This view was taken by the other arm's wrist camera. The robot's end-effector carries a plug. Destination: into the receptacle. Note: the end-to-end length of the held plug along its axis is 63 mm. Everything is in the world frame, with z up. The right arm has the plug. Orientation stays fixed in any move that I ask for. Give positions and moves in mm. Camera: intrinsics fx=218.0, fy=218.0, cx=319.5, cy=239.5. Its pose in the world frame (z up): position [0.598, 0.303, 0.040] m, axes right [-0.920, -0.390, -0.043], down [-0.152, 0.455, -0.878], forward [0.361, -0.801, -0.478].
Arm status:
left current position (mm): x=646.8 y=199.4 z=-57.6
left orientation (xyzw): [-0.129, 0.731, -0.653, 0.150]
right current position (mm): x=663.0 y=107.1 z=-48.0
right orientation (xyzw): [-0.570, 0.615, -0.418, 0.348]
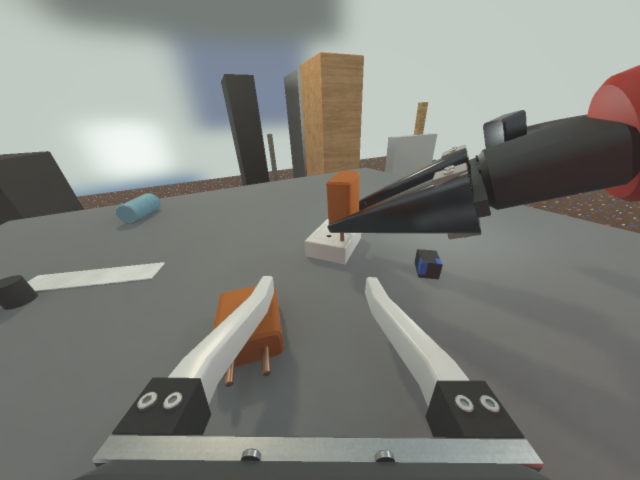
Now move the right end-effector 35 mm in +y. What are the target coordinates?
x=663.0 y=142.1 z=-48.0
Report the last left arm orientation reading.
[-0.129, 0.731, -0.653, 0.150]
